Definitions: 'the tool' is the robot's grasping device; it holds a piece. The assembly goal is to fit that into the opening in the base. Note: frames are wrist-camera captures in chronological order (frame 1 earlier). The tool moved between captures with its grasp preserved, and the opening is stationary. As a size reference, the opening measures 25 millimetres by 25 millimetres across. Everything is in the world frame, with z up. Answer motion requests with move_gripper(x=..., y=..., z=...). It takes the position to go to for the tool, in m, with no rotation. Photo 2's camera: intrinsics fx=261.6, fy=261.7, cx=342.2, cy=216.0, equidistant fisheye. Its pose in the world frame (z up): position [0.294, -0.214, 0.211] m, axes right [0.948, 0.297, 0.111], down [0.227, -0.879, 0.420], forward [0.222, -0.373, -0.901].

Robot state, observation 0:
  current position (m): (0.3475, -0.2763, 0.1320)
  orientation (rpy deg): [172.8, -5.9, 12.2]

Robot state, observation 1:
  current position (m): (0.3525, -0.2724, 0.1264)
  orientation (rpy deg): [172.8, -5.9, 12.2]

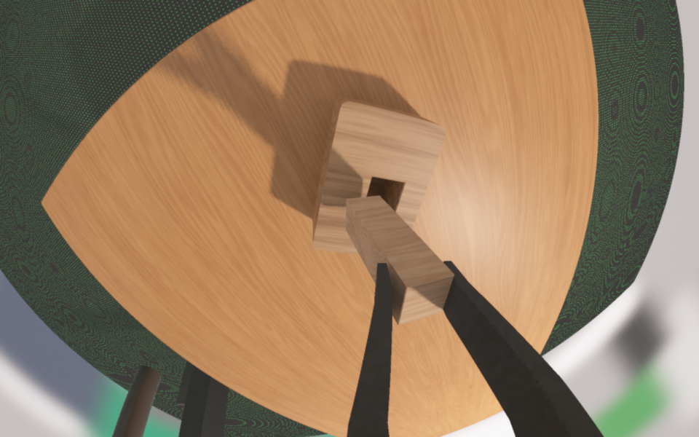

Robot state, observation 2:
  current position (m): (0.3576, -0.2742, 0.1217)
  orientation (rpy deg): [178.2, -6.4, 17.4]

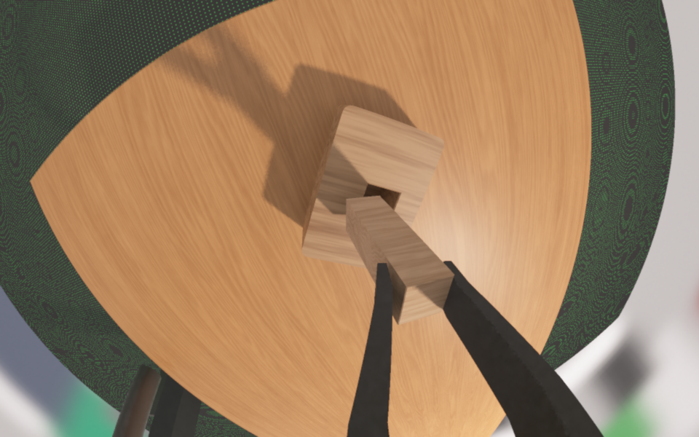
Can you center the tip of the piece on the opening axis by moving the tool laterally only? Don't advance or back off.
move_gripper(x=0.3698, y=-0.2683, z=0.1217)

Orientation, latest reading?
[178.2, -6.4, 17.4]
